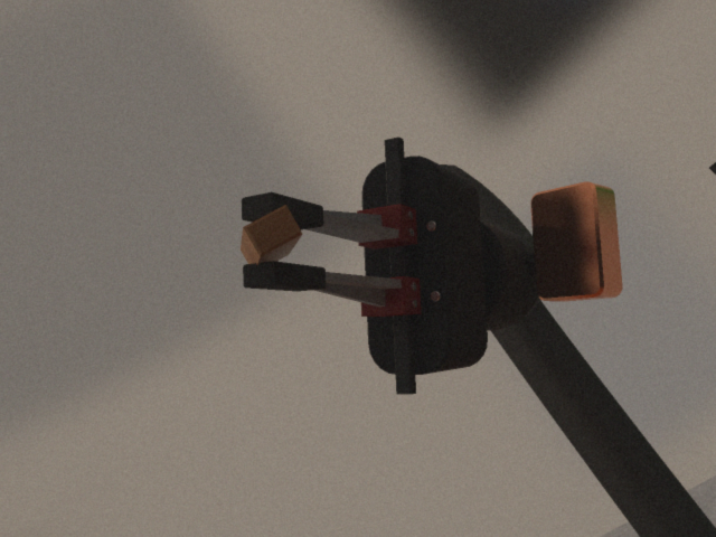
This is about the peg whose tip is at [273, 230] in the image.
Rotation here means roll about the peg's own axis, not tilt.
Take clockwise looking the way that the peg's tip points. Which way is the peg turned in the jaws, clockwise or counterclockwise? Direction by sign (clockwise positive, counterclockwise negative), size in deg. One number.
28
